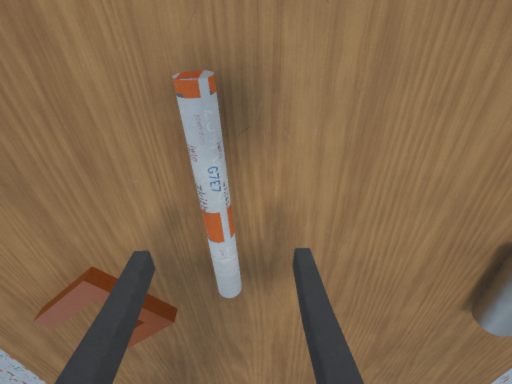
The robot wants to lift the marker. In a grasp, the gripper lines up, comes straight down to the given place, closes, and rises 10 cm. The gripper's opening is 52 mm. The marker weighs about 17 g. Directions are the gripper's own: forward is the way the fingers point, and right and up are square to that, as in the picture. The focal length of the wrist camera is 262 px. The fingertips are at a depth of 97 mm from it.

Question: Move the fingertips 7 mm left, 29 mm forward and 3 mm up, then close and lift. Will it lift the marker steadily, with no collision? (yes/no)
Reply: no
